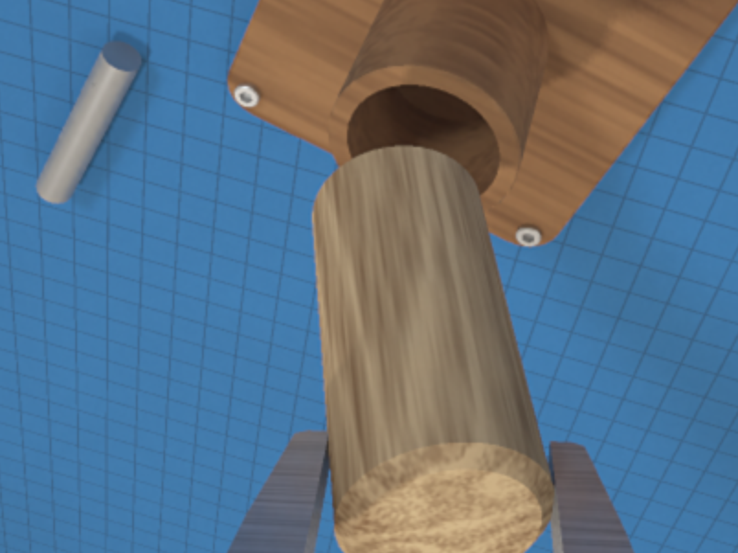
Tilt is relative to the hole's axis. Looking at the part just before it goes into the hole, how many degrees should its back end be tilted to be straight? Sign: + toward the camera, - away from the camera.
-7°
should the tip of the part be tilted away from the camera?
no
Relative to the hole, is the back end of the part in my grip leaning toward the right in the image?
Yes
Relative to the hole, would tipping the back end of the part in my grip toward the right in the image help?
No
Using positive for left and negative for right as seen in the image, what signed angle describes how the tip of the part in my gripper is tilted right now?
18°
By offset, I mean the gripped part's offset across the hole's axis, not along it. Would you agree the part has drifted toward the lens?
Yes
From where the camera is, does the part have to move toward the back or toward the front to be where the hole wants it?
back
